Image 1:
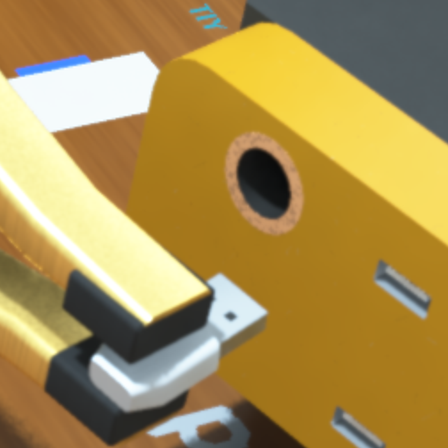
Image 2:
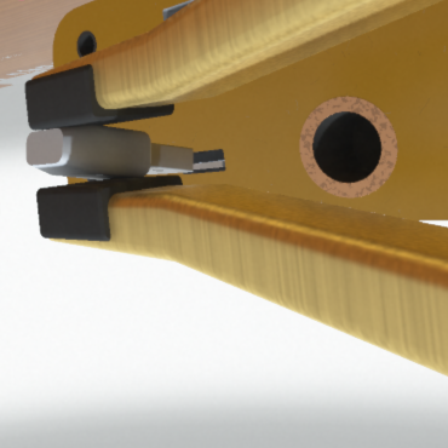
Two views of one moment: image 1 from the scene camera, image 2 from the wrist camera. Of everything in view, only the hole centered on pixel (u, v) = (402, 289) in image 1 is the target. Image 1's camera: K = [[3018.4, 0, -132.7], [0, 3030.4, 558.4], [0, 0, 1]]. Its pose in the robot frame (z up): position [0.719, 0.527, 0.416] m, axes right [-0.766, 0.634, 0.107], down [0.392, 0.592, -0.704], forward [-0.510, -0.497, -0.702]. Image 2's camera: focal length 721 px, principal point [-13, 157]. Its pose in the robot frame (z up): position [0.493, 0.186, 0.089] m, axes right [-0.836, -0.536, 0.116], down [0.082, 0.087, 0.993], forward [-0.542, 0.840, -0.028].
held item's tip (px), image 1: [243, 300]
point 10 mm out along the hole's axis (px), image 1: [362, 309]
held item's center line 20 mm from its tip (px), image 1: [157, 356]
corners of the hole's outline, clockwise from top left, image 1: [379, 258], [431, 297], [424, 320], [373, 280]
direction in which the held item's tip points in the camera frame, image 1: [0.78, -0.50, 0.38]
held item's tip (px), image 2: [169, 161]
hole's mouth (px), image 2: [202, 162]
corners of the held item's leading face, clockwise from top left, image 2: [147, 152], [194, 147], [194, 171], [147, 174]
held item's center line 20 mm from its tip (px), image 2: [91, 152]
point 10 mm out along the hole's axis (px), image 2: [171, 166]
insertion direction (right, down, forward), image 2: [0.84, -0.08, 0.54]
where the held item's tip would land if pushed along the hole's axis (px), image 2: [253, 151]
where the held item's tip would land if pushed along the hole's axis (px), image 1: [343, 250]
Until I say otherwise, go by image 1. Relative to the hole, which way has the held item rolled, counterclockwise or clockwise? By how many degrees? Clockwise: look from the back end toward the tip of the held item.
1° clockwise
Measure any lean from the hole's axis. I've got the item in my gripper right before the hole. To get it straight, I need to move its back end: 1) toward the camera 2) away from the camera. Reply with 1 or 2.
1
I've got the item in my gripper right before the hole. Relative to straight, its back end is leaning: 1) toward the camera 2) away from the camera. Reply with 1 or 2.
2
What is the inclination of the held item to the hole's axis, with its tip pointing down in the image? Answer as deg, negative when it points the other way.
-5
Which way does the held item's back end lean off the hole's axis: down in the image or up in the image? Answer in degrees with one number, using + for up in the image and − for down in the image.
-5
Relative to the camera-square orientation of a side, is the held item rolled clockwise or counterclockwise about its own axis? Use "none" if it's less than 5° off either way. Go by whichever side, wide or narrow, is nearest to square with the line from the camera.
counterclockwise
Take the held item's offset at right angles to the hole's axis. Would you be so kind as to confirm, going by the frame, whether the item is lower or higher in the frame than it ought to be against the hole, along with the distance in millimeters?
Higher, 11 mm
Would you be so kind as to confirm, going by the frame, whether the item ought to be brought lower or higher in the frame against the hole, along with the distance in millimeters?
Lower, 11 mm
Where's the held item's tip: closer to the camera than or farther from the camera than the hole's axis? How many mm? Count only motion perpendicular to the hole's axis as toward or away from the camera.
9 mm farther
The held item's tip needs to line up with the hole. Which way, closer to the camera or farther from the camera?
closer
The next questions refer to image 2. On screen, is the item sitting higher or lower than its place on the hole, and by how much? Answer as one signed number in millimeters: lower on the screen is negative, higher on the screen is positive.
+1 mm
